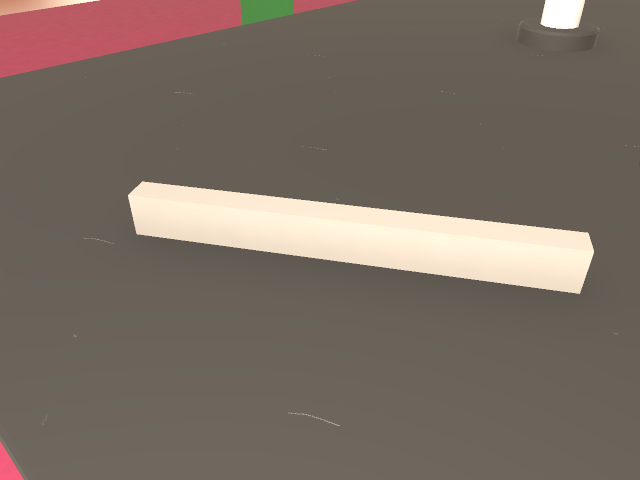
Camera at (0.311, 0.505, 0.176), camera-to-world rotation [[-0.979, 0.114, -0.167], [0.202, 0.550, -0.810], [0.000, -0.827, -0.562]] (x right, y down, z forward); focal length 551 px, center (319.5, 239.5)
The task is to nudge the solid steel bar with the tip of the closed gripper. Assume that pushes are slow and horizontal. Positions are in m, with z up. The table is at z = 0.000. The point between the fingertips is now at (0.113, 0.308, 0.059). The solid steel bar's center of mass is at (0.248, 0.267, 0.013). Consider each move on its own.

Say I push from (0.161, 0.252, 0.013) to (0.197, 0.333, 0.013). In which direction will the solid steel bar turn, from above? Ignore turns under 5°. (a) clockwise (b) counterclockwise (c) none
a

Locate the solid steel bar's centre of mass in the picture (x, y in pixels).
(345, 233)

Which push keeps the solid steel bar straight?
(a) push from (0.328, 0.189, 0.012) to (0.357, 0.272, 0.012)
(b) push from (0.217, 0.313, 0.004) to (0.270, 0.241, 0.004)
(b)

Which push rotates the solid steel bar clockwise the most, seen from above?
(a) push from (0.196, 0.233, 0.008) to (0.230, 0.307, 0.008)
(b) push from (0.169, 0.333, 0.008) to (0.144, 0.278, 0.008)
(a)
